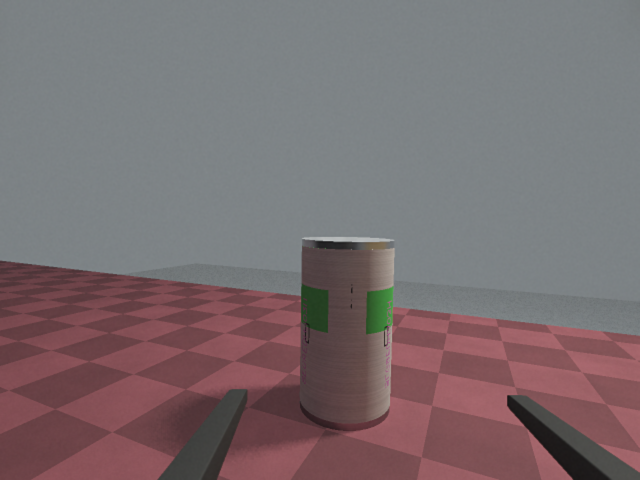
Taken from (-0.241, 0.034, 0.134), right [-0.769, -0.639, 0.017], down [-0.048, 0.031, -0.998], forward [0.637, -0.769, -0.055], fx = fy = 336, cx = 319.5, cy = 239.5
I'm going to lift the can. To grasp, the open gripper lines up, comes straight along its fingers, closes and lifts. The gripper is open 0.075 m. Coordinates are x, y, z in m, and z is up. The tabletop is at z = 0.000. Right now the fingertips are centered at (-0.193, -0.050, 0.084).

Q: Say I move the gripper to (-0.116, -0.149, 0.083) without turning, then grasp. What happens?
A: A finger catches its edge, and pushes it aside.

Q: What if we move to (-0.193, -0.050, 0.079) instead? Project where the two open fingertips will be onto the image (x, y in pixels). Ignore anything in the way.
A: (247, 411) and (506, 416)

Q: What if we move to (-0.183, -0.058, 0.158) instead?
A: (249, 146) and (487, 149)

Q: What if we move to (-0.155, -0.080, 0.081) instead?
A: (247, 343) and (421, 347)

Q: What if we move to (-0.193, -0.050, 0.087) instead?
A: (247, 383) and (507, 389)

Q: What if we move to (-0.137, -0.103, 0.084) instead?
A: (261, 318) and (406, 321)
